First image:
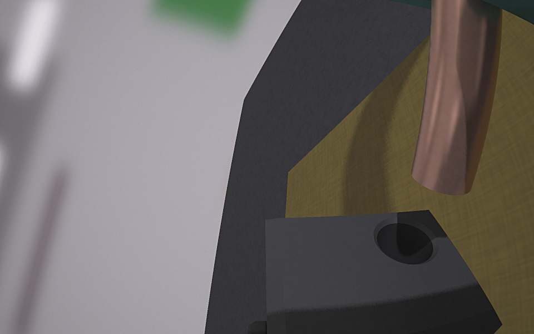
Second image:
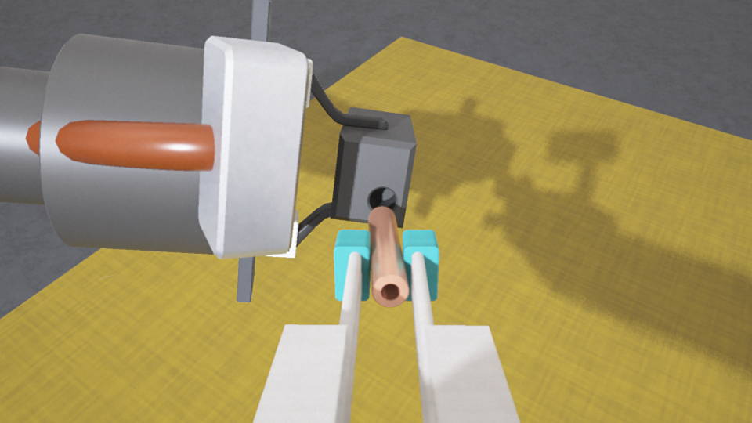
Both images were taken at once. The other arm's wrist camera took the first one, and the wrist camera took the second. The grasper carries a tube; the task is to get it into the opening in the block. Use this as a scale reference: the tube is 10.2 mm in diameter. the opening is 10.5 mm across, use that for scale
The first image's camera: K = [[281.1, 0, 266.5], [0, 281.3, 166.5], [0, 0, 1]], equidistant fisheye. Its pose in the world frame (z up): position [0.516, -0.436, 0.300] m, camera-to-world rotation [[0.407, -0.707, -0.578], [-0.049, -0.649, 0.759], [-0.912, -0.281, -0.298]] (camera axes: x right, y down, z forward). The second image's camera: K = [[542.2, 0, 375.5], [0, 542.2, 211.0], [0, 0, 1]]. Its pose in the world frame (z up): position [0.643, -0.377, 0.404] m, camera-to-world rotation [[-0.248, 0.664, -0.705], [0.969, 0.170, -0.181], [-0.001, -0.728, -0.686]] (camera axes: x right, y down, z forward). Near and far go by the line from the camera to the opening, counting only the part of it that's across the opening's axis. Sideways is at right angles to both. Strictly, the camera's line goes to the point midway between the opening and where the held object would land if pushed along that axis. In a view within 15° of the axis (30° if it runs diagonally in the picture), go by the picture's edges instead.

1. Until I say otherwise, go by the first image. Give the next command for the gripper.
Tilt the tube's rear end 3° towards the camera, pivoting on its leading end. Shift the tube 2.3 mm left and 2.2 mm towards the camera. Then slide it straight in.
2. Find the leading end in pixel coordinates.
(441, 178)
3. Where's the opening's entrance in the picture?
(406, 238)
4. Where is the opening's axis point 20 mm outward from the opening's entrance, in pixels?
(439, 127)
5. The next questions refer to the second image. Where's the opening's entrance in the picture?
(382, 201)
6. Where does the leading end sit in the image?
(381, 219)
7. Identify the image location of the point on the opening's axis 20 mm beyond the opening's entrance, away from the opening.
(382, 219)
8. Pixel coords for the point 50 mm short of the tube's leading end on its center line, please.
(389, 283)
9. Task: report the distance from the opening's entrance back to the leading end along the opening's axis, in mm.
11.7 mm
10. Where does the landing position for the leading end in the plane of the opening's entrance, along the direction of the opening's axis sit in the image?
(382, 208)
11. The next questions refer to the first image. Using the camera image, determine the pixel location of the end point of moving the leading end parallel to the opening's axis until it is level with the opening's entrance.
(421, 236)
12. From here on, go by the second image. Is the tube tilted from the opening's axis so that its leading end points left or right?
Left
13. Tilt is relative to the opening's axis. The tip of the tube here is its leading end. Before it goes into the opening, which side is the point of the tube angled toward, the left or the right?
It's angled toward the left.
